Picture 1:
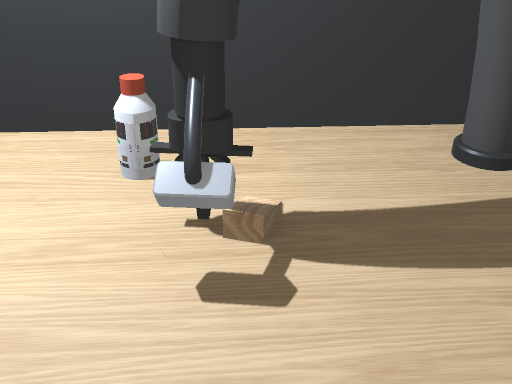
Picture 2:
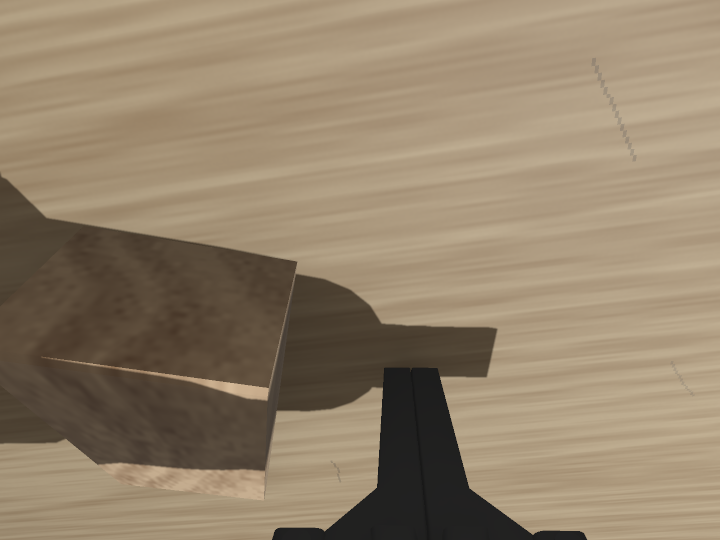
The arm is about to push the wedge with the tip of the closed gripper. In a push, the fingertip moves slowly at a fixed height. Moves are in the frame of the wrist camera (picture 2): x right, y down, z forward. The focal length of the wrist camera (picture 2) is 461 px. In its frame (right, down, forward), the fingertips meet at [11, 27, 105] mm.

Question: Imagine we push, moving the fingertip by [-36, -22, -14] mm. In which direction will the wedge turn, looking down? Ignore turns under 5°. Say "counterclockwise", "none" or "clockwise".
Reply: counterclockwise
